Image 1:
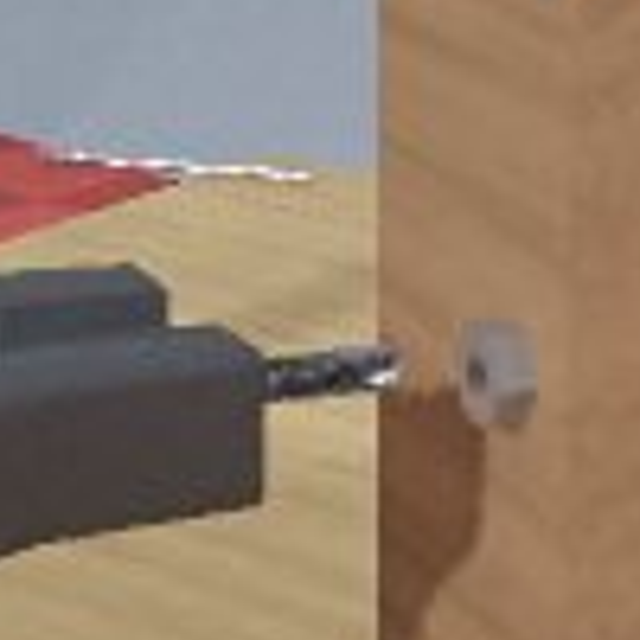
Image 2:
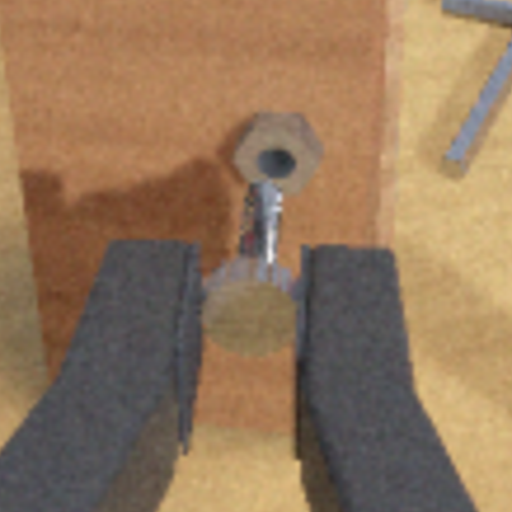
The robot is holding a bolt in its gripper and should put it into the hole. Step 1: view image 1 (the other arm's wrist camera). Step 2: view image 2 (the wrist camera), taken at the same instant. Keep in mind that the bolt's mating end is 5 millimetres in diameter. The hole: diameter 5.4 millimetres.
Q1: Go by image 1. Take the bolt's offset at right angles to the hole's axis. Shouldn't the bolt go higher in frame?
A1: No

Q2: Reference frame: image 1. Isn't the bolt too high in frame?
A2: Yes

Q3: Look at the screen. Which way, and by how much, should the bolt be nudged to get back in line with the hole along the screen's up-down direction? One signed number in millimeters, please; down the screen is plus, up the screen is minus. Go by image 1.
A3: +2.1 mm

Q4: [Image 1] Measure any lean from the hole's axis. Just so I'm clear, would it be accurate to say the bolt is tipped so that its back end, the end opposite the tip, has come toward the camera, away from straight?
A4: Yes
